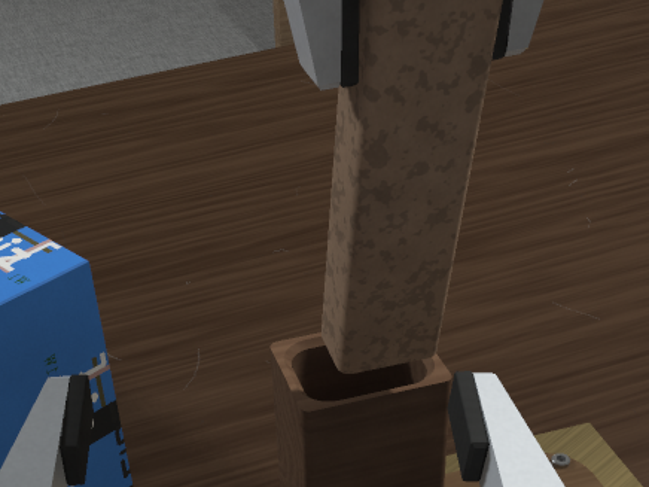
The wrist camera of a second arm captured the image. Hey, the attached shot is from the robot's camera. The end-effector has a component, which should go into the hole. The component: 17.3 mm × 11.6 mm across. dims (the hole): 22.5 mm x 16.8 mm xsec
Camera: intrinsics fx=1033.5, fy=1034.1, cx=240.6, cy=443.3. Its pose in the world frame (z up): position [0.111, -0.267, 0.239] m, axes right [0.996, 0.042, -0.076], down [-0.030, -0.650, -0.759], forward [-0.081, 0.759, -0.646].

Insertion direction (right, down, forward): [0.08, 0.76, 0.65]
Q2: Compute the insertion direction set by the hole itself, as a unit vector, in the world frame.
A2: [0.00, 0.00, -1.00]
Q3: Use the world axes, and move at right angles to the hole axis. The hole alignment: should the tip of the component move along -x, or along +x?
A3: -x
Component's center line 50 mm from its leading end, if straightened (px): (381, 40)
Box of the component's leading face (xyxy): [321, 314, 436, 375]
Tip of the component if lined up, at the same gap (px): (358, 316)
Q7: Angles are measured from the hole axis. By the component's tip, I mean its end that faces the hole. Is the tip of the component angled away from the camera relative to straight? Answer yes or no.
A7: yes
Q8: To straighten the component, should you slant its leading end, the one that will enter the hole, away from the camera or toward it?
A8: toward
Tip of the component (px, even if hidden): (378, 344)
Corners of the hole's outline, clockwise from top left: (284, 348), (400, 323), (435, 374), (312, 401)
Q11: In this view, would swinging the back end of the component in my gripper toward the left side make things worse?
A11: No
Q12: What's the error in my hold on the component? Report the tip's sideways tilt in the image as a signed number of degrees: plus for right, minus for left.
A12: -5°
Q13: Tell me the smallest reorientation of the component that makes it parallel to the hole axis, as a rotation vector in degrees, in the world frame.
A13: [-9, -4, 0]
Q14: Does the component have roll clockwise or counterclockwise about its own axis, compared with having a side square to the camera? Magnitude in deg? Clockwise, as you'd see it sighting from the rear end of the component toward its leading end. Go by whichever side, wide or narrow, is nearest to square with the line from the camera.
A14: Counterclockwise, 26 degrees
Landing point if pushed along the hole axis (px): (377, 389)
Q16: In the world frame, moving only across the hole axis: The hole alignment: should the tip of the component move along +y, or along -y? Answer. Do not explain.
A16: +y
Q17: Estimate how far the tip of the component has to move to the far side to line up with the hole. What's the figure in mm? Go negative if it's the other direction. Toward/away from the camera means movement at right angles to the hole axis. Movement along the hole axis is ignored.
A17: 8.3
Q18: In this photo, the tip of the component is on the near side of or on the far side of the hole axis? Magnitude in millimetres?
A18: Near side, 8.3 mm
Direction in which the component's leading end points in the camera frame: [0.01, 0.65, 0.76]
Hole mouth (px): (358, 360)
